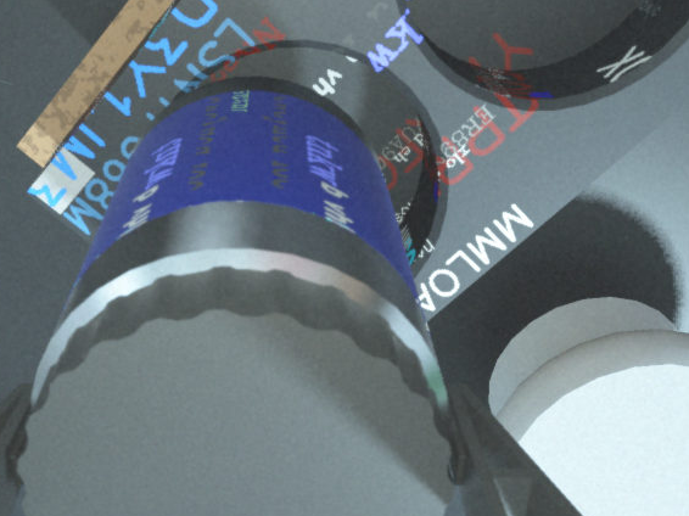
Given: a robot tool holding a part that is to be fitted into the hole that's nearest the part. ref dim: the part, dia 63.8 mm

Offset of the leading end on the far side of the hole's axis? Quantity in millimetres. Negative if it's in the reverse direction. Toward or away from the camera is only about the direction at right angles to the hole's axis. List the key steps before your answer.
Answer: Leading end at [254, 210], hole at [295, 202]
Gap along the axis ≈ 0.1 mm
Pushed straight in, it lands at [254, 210]
Its miss has a component of 8.6 px to the far side
Scale that way ≈ 3.94 px/mm
Offset = 8.6 / 3.94 = 2.2 mm
Final answer: +2.2
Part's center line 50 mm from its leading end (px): [248, 308]
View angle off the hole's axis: 21 degrees
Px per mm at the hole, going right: 4.1
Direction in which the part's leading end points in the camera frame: [0.00, -0.57, 0.82]
